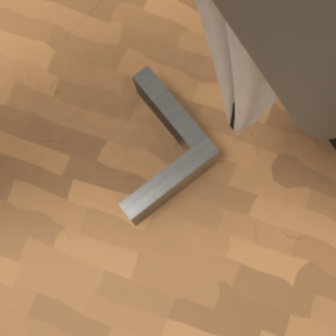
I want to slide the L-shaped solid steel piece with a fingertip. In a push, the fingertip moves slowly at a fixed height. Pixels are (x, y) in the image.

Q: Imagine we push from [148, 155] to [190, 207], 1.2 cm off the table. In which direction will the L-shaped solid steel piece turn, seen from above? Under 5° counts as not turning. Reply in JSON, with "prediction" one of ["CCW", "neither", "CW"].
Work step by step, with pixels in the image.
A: In the image, it goes mostly down.
The center of mass is at [170, 149].
The push's line passes left of the center of mass.
Pushing down, left of the center of mass, turns it counterclockwise.
Answer: {"prediction": "CCW"}
